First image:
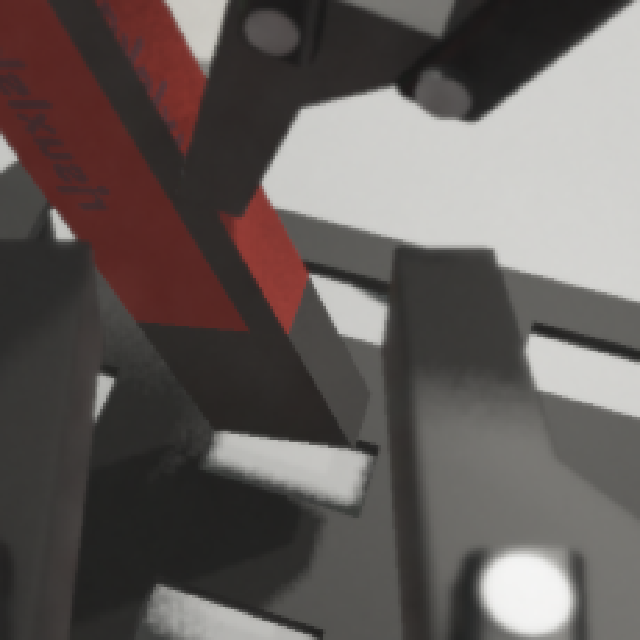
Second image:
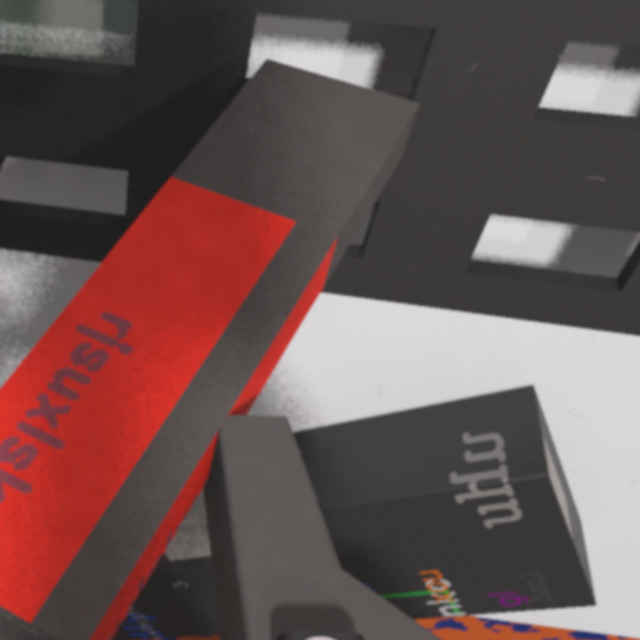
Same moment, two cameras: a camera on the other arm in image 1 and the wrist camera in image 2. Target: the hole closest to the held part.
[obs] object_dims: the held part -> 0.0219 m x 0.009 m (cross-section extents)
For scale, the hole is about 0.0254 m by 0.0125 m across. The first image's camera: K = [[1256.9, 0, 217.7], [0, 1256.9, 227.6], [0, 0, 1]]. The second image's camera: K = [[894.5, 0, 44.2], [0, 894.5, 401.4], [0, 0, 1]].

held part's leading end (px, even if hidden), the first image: (292, 415)
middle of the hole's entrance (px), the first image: (289, 456)
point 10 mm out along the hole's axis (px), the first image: (291, 424)
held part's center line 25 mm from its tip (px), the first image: (233, 318)
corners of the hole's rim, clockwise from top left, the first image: (223, 399), (380, 446), (358, 518), (196, 467)
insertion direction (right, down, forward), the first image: [0.02, 0.62, 0.79]
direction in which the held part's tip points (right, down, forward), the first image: [0.35, 0.61, 0.71]
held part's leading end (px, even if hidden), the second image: (335, 106)
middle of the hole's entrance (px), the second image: (335, 60)
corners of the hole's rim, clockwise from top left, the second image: (257, 12), (436, 28), (411, 107), (244, 89)
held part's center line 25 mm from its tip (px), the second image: (261, 211)
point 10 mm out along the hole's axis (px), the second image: (334, 95)
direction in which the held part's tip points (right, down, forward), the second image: [0.53, -0.70, 0.48]
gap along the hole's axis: 13 mm
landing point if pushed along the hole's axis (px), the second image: (337, 60)
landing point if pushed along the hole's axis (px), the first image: (290, 457)
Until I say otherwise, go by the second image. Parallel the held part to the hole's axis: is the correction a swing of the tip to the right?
no
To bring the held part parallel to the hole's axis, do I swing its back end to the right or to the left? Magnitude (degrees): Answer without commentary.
19.8° right
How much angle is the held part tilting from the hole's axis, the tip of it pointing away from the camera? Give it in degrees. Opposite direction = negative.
-0.9
